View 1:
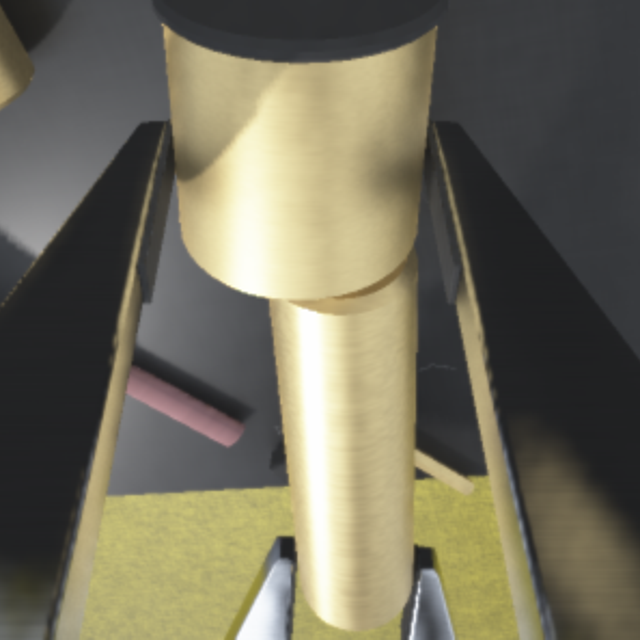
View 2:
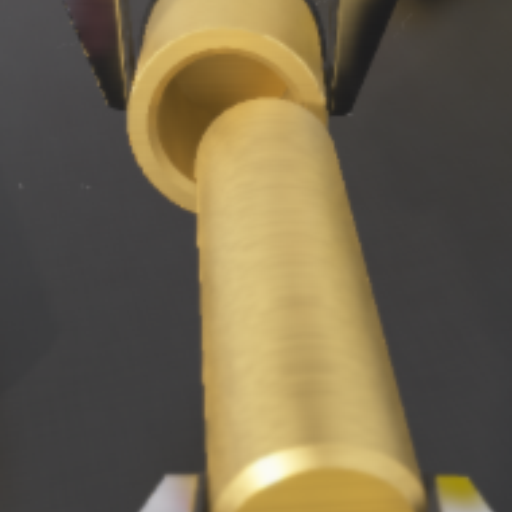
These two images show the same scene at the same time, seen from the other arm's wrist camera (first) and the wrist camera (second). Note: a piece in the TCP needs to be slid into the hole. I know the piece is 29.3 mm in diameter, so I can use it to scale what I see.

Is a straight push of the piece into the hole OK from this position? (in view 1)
Not yet. Swing the piece's rear end 4° left, pivoting on its tip. Move the piece 8 mm left and 3 mm to the near side. Then guide it straight in.
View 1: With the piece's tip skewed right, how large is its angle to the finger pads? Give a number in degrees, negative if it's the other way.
-6
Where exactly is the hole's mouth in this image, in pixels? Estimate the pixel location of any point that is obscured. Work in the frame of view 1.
[298, 219]
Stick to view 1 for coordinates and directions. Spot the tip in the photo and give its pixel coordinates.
[340, 252]
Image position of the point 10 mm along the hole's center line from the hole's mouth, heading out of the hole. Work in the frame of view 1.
[298, 261]
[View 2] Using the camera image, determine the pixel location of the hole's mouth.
[228, 130]
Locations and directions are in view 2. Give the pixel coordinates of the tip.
[265, 163]
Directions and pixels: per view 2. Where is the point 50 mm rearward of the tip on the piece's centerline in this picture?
[285, 294]
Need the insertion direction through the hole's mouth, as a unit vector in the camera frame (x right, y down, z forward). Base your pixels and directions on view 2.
[-0.02, -0.68, 0.73]
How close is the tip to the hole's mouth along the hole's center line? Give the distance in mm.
10 mm
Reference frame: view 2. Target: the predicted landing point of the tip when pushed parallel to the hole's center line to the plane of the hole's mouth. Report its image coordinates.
[265, 142]
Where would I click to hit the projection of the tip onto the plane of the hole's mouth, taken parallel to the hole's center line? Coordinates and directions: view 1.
[342, 211]
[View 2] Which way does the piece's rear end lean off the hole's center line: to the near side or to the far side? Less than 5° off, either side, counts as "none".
none
